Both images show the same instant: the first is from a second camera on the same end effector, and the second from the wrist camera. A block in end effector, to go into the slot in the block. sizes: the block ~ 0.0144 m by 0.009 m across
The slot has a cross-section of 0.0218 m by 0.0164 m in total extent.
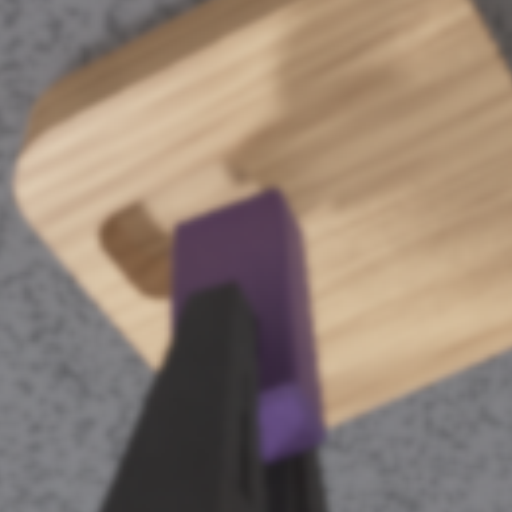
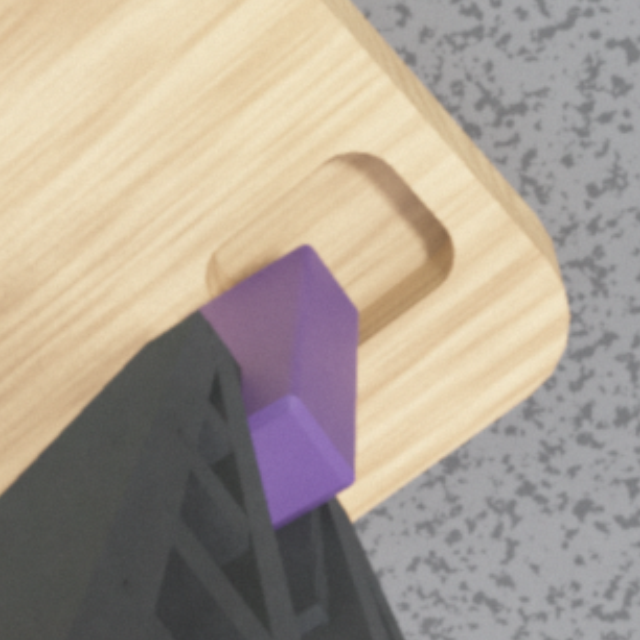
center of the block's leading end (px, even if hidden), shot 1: (238, 226)
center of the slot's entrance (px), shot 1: (191, 235)
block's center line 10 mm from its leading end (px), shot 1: (241, 280)
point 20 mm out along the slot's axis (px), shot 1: (191, 348)
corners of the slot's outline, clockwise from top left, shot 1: (82, 227), (233, 152), (297, 242), (152, 311)
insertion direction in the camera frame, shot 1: [-0.06, -0.49, 0.87]
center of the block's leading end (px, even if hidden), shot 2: (271, 313)
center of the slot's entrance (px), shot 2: (329, 266)
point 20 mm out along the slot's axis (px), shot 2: (321, 356)
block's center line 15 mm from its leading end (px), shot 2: (262, 382)
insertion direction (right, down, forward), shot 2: [0.08, -0.33, 0.94]
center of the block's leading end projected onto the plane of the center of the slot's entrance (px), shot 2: (273, 304)
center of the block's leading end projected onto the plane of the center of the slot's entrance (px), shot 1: (238, 215)
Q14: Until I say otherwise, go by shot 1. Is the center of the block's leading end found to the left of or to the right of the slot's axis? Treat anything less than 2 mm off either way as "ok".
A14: right
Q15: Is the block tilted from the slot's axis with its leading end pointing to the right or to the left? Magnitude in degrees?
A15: 0°
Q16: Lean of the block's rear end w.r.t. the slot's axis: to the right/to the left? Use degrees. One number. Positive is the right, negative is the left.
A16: 0
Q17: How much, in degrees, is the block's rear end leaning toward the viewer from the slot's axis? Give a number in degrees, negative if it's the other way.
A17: 0
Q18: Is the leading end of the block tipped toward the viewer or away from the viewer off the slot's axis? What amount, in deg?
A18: 0°
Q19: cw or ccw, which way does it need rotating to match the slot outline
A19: ccw
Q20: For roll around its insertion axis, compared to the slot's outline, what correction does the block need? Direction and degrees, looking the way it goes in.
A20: Counterclockwise 7°
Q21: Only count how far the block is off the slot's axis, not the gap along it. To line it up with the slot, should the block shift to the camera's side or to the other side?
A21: the other side
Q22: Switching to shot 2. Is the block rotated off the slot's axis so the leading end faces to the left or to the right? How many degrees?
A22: 0°
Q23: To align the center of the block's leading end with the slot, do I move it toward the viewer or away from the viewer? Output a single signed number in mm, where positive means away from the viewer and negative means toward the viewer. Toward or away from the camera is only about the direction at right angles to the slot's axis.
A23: -4.6
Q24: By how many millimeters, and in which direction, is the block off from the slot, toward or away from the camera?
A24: 4.6 mm away from the camera
